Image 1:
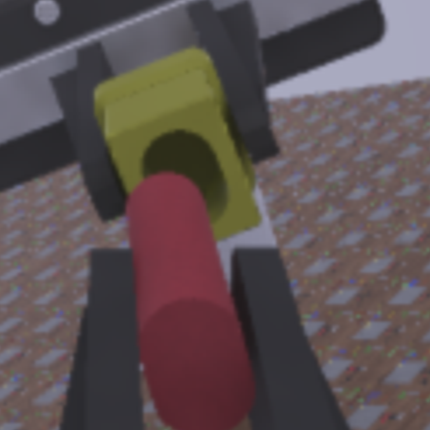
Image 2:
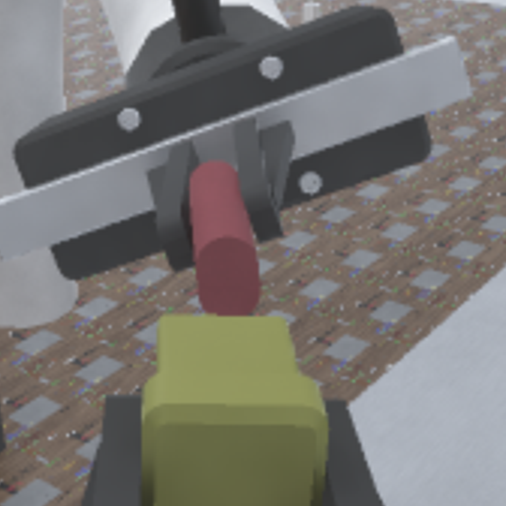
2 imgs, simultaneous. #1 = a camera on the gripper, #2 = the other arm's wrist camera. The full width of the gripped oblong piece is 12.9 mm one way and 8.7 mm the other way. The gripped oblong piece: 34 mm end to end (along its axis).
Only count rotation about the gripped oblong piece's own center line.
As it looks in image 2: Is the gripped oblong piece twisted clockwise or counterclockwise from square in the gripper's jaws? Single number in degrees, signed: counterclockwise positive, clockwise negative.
-15

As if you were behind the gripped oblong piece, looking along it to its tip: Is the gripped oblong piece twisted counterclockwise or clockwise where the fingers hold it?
counterclockwise
